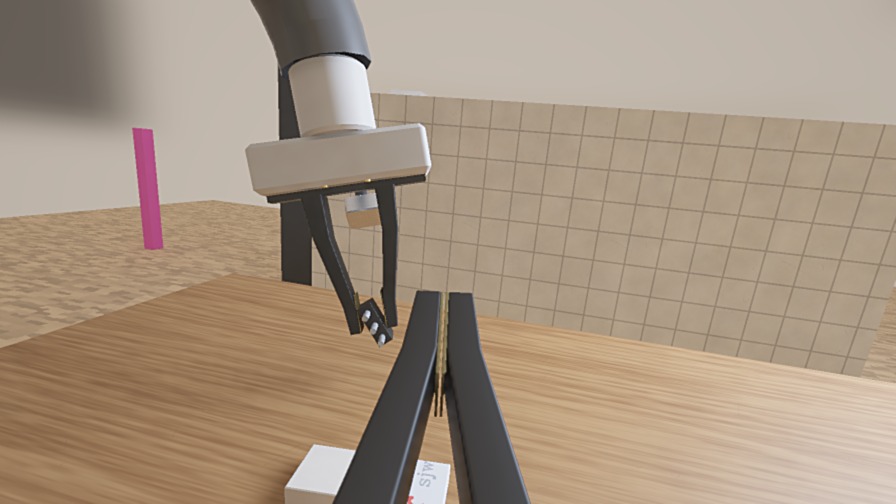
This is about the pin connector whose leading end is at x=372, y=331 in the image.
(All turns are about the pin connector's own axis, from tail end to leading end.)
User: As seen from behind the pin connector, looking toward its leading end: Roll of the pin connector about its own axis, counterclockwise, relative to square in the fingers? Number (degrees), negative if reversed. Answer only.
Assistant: -21
